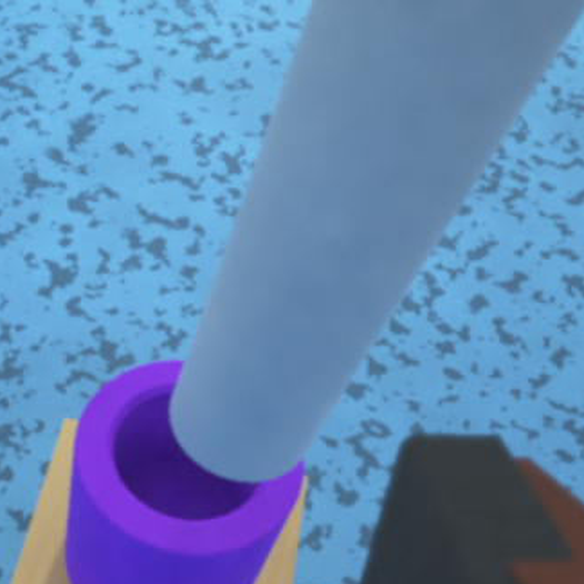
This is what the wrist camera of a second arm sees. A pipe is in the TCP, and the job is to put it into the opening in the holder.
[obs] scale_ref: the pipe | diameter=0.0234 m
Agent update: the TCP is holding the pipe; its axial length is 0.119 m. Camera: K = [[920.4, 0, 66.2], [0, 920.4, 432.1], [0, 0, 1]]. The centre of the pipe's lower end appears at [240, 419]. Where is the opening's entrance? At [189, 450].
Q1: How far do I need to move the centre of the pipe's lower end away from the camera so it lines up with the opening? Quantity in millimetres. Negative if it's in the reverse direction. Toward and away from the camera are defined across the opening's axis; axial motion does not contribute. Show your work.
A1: Tip at [240, 419], opening at [189, 450]
Gap along the axis ≈ 14.1 mm
Pushed straight in, it lands at [224, 463]
Its miss has a component of 2.5 px nearer to the camera
Scale that way ≈ 4.72 px/mm
Offset = 2.5 / 4.72 = 0.5 mm
Answer: 0.5
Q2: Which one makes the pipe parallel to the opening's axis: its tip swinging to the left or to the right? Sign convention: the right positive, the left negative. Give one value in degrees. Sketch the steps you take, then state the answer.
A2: Tip at [240, 419]
50 mm back along its center line: [350, 191]
If it were straight, that would be at [324, 181]
The difference has a component of 27.7 px to the right
At about 8.67 px/mm, that's 27.7 / 8.67 = 3.2 mm
Its tail end leans asin(3.2 / 50) = 4° that way, so its tip points to the left
Answer: 4
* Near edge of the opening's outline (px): [168, 513]
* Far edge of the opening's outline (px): [208, 392]
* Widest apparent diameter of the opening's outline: 154 px
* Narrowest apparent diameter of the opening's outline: 126 px
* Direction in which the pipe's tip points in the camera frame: [-0.10, 0.52, 0.85]
